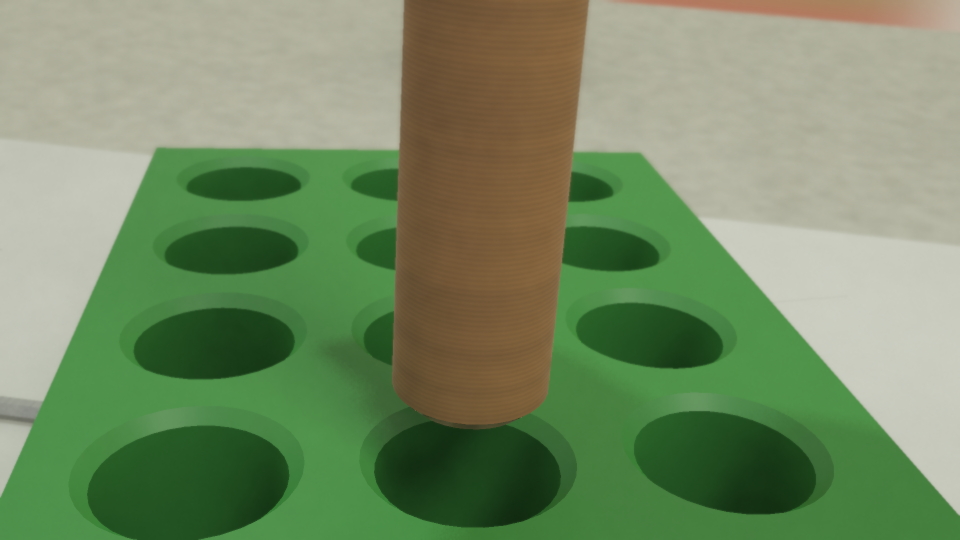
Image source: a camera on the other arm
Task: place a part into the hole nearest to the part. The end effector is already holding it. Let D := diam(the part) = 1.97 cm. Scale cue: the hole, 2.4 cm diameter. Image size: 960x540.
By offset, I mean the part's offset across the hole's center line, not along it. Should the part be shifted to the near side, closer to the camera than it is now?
Yes
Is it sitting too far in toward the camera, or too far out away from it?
Too far out away from it
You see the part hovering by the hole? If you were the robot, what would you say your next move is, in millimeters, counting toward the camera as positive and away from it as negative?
+2 mm
